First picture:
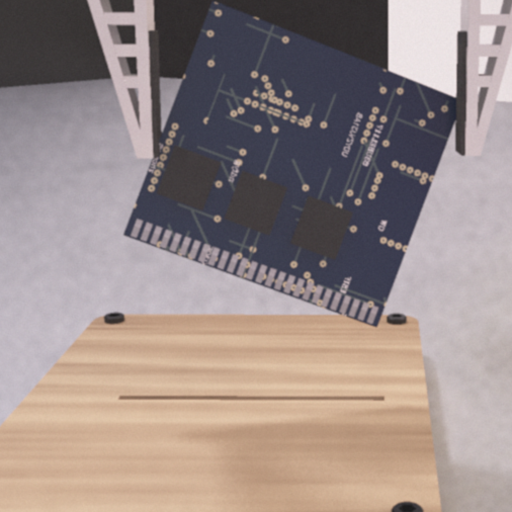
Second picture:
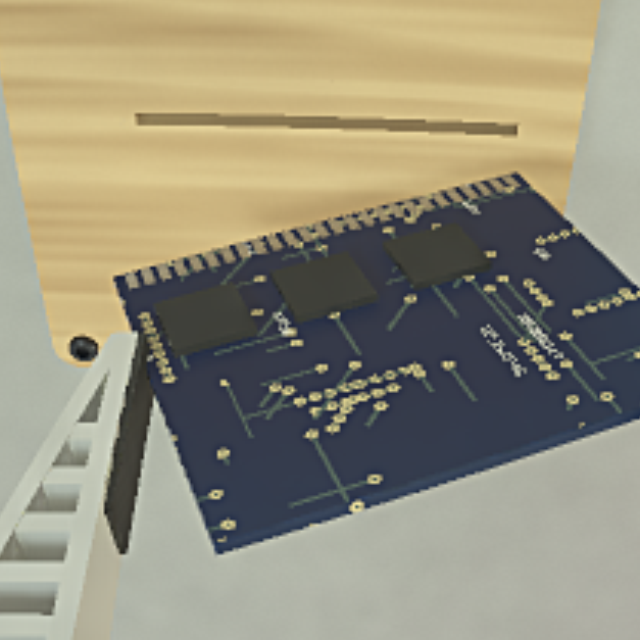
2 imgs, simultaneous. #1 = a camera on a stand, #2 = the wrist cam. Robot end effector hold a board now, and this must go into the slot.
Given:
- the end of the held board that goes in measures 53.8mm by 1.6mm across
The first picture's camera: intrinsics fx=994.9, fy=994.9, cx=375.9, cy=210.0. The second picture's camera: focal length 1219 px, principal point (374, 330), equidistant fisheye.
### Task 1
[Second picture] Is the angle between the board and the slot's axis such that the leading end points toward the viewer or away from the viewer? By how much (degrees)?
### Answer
Away, 14°

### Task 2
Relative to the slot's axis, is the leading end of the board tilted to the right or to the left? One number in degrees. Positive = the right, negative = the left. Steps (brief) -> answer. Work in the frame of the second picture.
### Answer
Leading end at (322, 226)
30 mm back along its center line: (412, 353)
If it were straight, that would be at (311, 407)
The difference has a component of 96.5 px to the right
At about 9.38 px/mm, that's 96.5 / 9.38 = 10.3 mm
Its back end leans asin(10.3 / 30) = 20° that way, so its leading end points to the left
Answer: -20

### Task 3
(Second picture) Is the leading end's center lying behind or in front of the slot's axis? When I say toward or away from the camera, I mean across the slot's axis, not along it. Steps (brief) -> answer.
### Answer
The second picture: leading end at (322, 226), slot at (326, 122)
The first picture: leading end at (252, 281), slot at (251, 397)
Let g be the gap along the axis, d the offset away from the second picture's camera, and s the offset to the right in the second picture
s ≈ 0.4 mm
In the second picture it looks 12.9 mm out along the axis: 0.58 g + 0.81 d = 12.9
In the first picture it looks 22.9 mm out along the axis: 0.92 g - 0.38 d - 0.07 s = 22.9
Solving: g = 24.3 mm, d = -1.5 mm
Answer: In front

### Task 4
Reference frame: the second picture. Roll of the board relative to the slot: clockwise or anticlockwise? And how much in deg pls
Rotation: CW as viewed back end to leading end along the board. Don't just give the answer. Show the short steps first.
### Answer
Across its leading end, its midline runs from (119, 280) to (511, 177)
Matched to the slot, that would run from (116, 264) to (510, 193)
So it's rolled about 5° anticlockwise
Answer: Anticlockwise, 5°

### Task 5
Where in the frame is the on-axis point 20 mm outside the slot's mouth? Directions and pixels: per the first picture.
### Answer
(249, 304)

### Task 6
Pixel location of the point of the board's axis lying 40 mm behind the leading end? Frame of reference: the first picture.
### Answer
(322, 95)

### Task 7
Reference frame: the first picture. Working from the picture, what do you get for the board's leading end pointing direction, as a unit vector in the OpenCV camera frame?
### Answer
[-0.35, 0.94, -0.01]

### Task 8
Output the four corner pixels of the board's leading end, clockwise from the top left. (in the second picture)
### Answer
(118, 274), (511, 172), (511, 183), (120, 285)

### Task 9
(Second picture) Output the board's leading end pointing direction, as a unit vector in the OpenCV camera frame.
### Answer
[-0.35, -0.52, 0.78]

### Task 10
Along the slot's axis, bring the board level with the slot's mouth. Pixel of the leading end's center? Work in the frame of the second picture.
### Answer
(329, 114)

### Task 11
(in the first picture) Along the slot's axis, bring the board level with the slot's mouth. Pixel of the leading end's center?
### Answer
(254, 395)

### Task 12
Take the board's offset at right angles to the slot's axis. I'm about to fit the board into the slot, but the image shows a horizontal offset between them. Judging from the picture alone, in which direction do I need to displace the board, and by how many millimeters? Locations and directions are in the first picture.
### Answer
Left, 0.7 mm.

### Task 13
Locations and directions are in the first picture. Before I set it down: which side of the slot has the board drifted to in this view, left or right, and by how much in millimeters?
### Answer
Right, 0.7 millimeters

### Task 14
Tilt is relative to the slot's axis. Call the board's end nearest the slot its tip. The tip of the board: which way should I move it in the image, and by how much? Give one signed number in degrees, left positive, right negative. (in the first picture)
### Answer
-22°
